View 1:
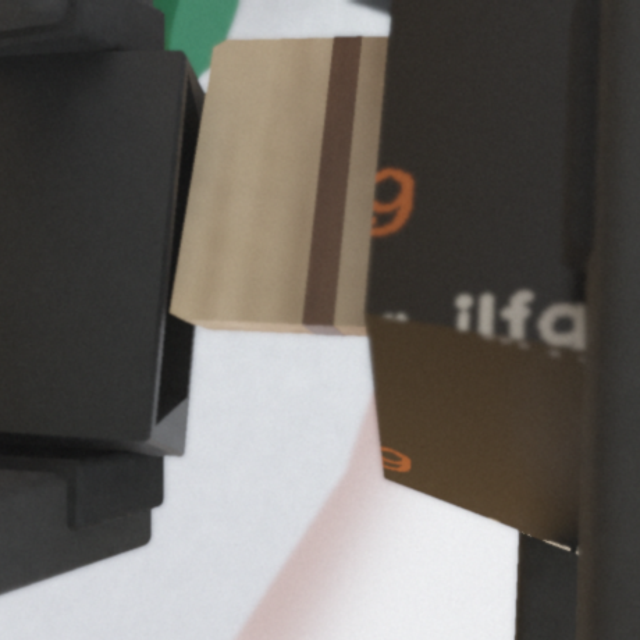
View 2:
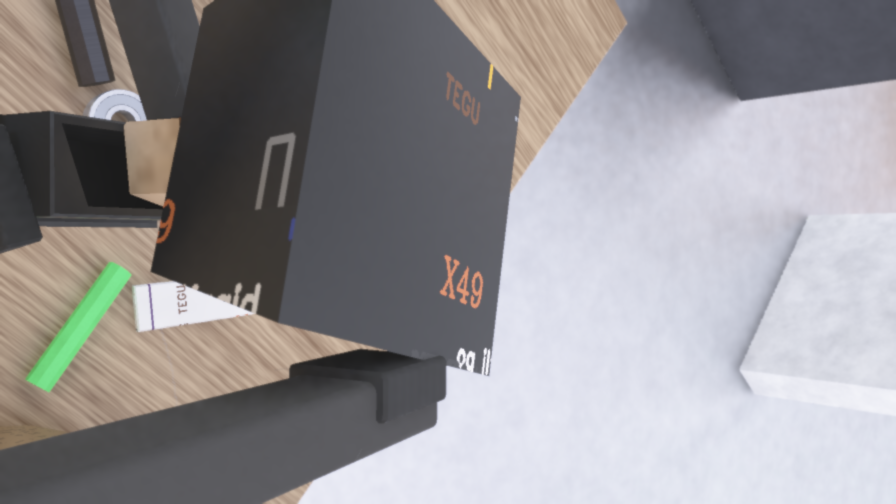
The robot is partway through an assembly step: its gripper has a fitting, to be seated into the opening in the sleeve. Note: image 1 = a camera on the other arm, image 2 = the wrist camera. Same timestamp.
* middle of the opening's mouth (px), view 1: (186, 261)
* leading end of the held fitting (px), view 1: (201, 199)
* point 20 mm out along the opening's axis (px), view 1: (391, 266)
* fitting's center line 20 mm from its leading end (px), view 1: (402, 202)
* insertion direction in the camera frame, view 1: [-0.96, -0.05, 0.26]
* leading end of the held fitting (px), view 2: (188, 186)
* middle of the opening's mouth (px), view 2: (154, 172)
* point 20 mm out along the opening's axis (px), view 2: (249, 169)
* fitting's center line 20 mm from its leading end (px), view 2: (281, 184)
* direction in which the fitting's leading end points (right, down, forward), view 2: [-0.89, -0.02, 0.45]
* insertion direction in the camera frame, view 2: [-0.89, -0.02, 0.45]
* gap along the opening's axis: 0.6 mm
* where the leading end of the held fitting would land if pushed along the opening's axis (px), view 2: (185, 186)
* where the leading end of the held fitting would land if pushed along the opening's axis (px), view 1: (195, 199)
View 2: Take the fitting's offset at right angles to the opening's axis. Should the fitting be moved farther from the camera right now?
No
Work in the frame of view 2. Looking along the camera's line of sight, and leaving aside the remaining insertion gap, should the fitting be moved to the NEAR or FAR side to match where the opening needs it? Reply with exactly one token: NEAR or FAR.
NEAR
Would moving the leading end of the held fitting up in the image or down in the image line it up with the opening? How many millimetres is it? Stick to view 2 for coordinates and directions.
up, 2.4 mm
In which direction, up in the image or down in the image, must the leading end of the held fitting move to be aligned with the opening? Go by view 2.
up
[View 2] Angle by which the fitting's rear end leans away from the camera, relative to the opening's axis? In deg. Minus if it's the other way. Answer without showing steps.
0
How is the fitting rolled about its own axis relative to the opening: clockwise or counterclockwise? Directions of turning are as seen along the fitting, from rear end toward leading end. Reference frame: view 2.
clockwise
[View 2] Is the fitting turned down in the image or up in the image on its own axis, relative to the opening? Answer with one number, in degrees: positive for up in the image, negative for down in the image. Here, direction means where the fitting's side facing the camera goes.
14
